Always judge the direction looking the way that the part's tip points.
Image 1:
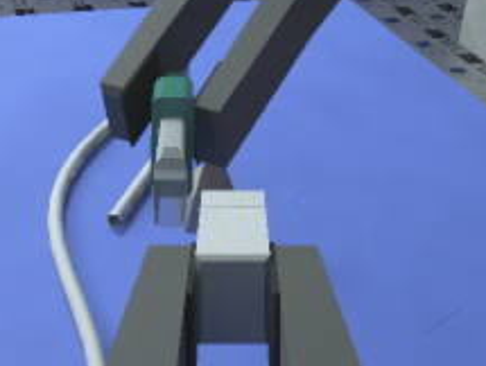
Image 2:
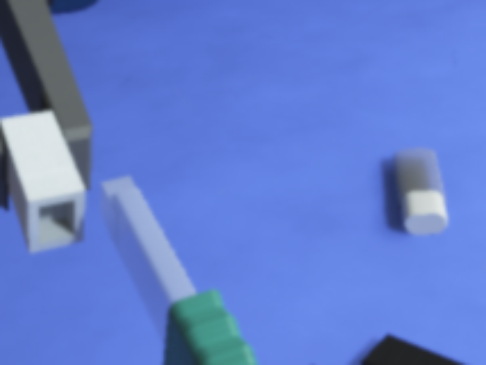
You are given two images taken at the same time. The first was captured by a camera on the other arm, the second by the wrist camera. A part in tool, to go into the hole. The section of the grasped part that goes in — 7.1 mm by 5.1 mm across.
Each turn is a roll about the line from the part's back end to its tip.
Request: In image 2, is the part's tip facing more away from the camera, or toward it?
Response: Away
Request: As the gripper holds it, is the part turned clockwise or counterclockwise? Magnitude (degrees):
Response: Clockwise, 8.1°
